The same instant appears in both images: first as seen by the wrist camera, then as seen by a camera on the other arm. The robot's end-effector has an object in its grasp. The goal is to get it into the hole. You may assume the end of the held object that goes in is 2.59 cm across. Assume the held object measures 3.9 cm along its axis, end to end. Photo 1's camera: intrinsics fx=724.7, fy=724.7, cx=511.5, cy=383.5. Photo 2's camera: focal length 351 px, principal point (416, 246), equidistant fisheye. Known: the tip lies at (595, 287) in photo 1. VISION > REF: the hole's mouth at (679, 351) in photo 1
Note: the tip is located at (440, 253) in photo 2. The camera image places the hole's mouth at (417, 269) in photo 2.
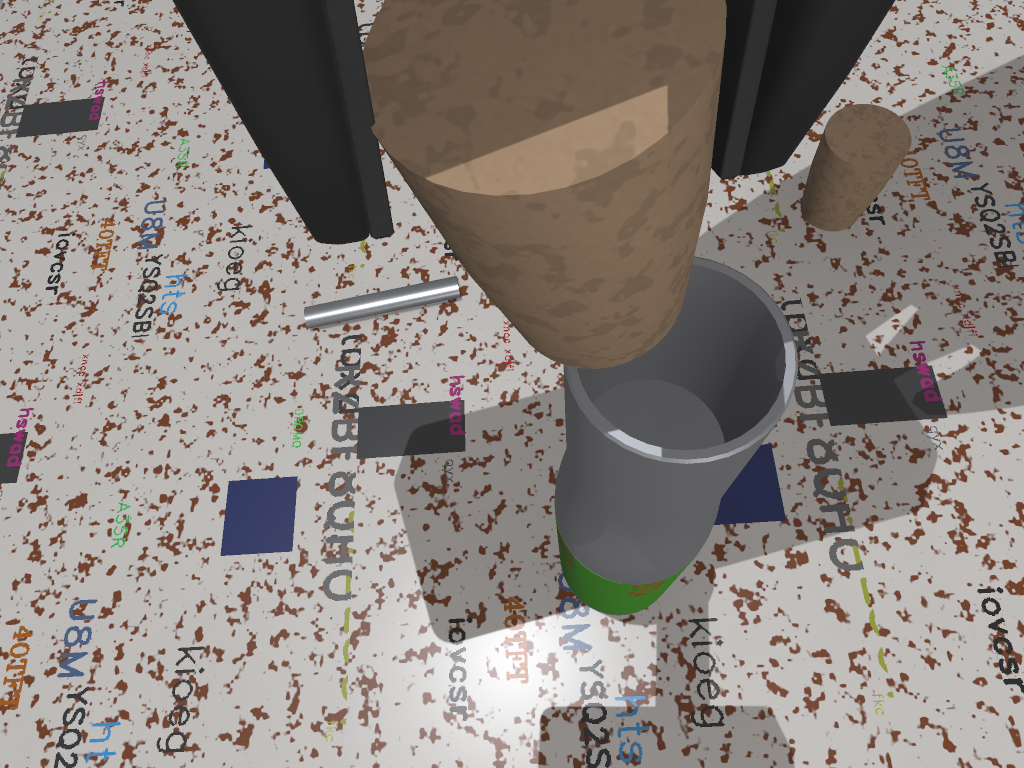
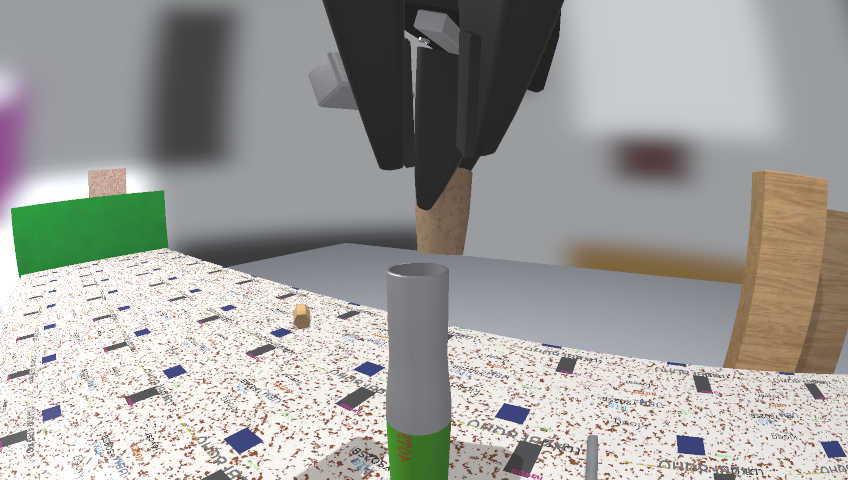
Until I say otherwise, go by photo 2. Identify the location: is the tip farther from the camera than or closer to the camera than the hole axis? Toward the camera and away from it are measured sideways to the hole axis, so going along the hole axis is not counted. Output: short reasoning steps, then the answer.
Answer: Photo 2: tip at (440, 253), hole at (417, 269)
Photo 1: tip at (595, 287), hole at (679, 351)
Let g be the gap along the axis, d the offset away from photo 2's camera, and s the offset to the right in photo 2
s ≈ 10.8 mm
In photo 2 it looks 7.3 mm out along the axis: 0.97 g + 0.23 d - 0.01 s = 7.3
In photo 1 it looks 4.8 mm out along the axis: 0.45 g - 0.72 d + 0.53 s = 4.8
Solving: g = 6.4 mm, d = 5.3 mm
=> Farther

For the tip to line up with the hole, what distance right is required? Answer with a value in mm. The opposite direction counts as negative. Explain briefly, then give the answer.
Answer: Tip at (440, 253), hole at (417, 269)
Gap along the axis ≈ 6.4 mm
Pushed straight in, it lands at (440, 266)
Its miss has a component of 22.9 px right
Scale that way ≈ 2.11 px/mm
Offset = 22.9 / 2.11 = 10.9 mm
=> -10.9

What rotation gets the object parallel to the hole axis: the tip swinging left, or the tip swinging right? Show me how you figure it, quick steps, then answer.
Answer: Tip at (440, 253)
20 mm back along its center line: (442, 211)
If it were straight, that would be at (440, 211)
The difference has a component of 2.1 px right
At about 2.11 px/mm, that's 2.1 / 2.11 = 1.0 mm
Its upper end leans asin(1.0 / 20) = 3° that way, so its tip points left
=> Right

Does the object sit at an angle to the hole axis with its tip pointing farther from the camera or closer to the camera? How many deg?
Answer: 8° closer
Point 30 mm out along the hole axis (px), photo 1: (723, 205)
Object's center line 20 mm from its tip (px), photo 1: (571, 191)
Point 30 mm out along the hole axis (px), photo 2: (416, 204)
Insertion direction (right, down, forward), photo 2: [0.01, 0.99, 0.17]
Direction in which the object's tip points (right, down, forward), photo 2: [-0.05, 1.00, 0.03]
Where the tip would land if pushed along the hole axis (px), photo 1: (594, 312)

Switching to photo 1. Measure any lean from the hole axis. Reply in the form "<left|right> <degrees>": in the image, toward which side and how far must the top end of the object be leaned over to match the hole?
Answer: right 8

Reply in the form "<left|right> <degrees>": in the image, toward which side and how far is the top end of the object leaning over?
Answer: left 8
